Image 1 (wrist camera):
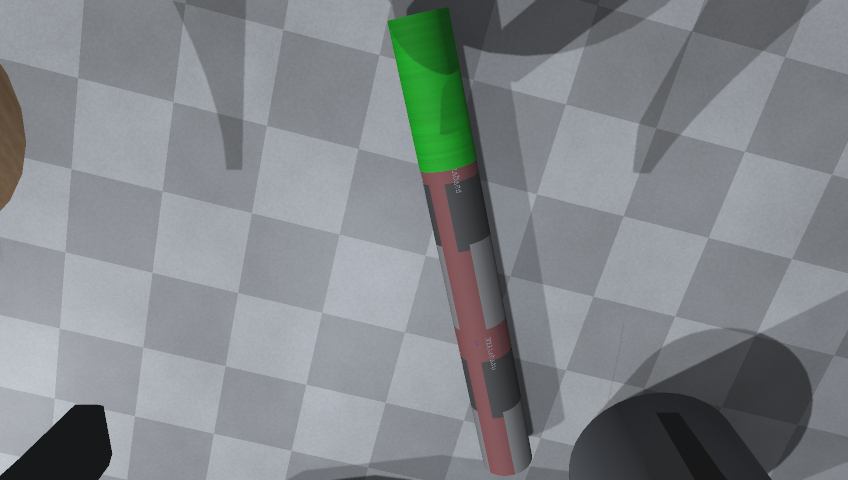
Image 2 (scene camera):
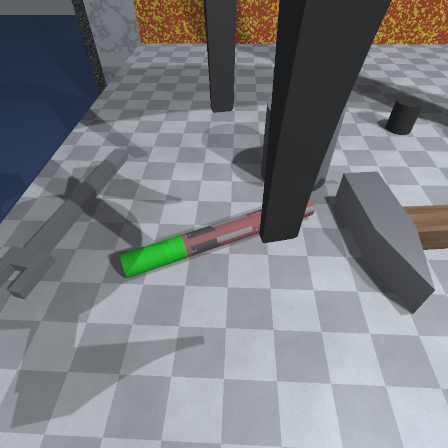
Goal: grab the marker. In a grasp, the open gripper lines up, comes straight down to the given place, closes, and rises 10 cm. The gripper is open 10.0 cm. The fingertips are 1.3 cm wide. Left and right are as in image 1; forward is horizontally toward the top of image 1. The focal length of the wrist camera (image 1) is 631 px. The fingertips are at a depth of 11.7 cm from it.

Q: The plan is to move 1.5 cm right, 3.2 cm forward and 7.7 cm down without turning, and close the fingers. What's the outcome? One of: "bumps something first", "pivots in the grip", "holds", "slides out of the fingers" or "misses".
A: holds

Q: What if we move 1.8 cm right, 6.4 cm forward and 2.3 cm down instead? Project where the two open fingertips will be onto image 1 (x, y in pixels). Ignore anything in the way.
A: (210, 63) and (746, 67)
